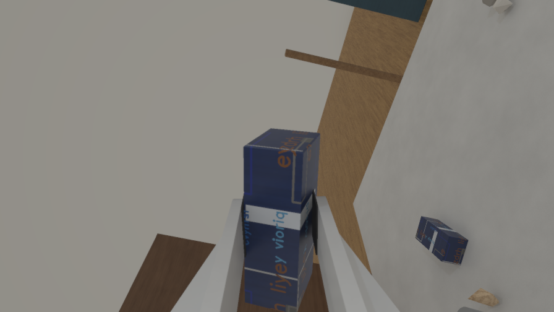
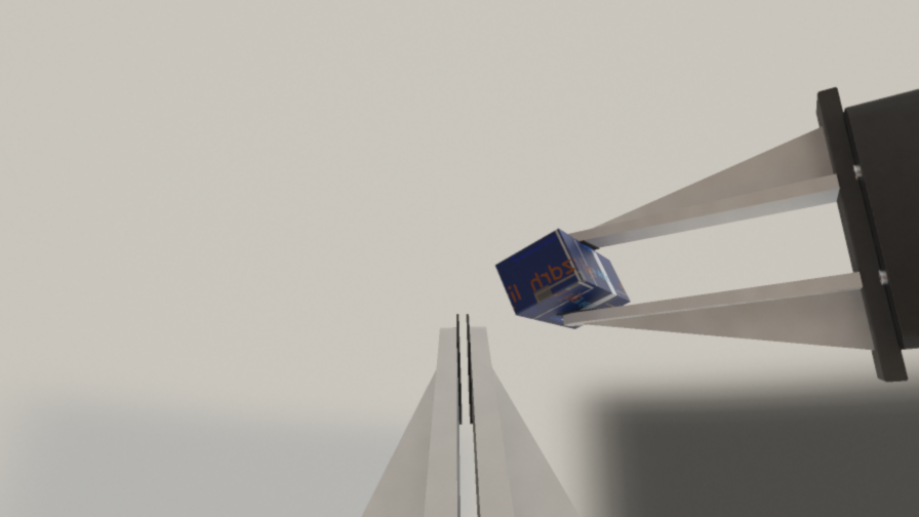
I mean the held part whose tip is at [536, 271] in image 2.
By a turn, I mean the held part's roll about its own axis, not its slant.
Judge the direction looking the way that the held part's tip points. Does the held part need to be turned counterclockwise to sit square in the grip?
yes

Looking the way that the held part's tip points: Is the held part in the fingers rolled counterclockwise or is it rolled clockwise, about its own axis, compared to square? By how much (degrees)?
clockwise, 18 degrees

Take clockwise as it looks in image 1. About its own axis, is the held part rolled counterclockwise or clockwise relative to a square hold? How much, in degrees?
clockwise, 18 degrees
